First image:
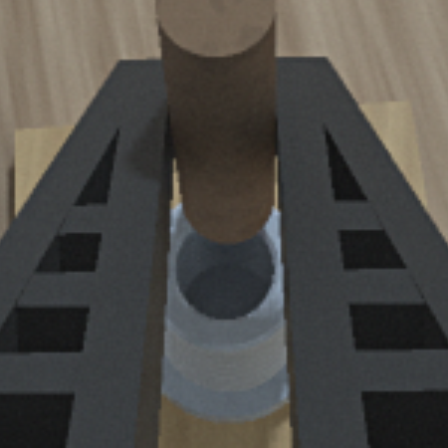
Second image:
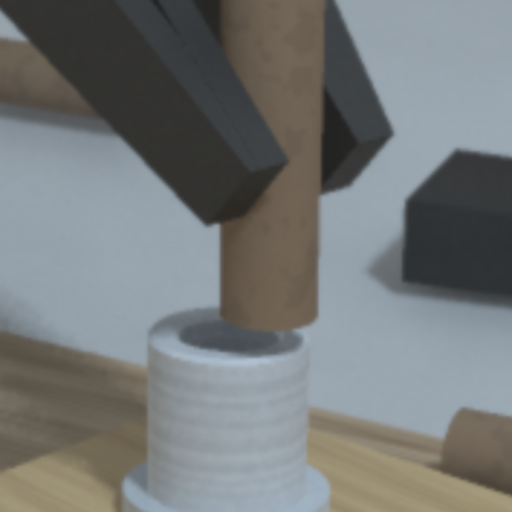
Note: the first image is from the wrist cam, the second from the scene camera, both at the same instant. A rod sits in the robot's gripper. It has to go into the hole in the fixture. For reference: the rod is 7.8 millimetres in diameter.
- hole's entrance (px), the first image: (224, 266)
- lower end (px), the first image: (227, 195)
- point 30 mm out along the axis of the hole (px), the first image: (214, 126)
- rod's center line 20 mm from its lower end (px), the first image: (221, 99)
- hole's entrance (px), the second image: (228, 332)
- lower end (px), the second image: (268, 314)
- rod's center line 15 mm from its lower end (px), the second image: (271, 130)
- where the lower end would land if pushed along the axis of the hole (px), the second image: (268, 349)
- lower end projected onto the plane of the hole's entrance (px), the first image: (228, 208)
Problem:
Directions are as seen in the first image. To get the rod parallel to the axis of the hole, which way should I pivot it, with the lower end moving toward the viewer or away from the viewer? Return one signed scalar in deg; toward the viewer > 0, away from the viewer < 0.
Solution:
0
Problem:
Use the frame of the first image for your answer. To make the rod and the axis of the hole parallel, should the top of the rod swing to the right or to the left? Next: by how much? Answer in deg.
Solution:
0°
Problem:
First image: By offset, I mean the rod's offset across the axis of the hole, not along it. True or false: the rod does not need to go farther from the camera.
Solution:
True
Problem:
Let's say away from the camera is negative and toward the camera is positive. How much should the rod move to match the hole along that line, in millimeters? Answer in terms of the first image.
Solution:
+4.8 mm
